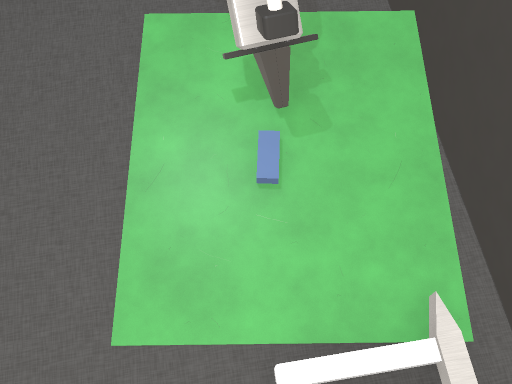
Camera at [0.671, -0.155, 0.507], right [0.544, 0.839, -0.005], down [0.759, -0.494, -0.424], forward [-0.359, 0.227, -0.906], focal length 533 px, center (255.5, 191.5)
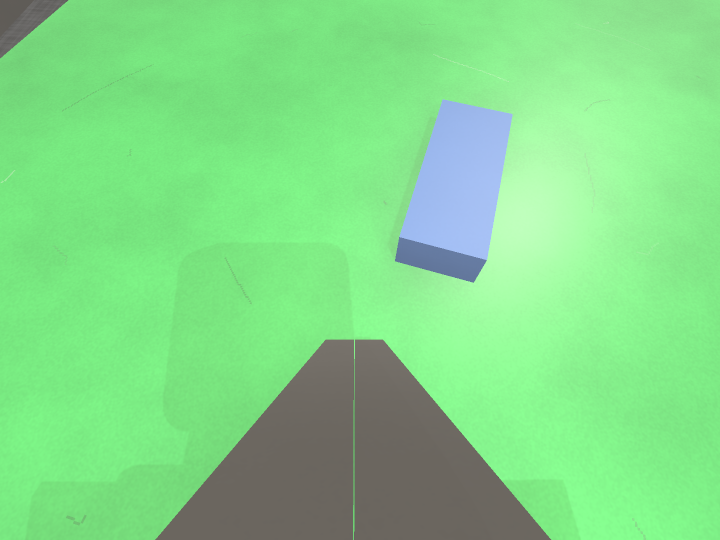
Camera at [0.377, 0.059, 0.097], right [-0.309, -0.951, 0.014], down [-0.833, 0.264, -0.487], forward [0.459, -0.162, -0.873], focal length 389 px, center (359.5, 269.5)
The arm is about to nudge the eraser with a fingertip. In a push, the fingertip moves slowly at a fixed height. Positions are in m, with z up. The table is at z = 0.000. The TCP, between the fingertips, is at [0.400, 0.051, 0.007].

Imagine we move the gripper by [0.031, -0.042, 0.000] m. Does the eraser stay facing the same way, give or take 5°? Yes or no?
No

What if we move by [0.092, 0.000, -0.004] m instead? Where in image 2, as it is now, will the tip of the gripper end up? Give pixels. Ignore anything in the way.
[275, 125]
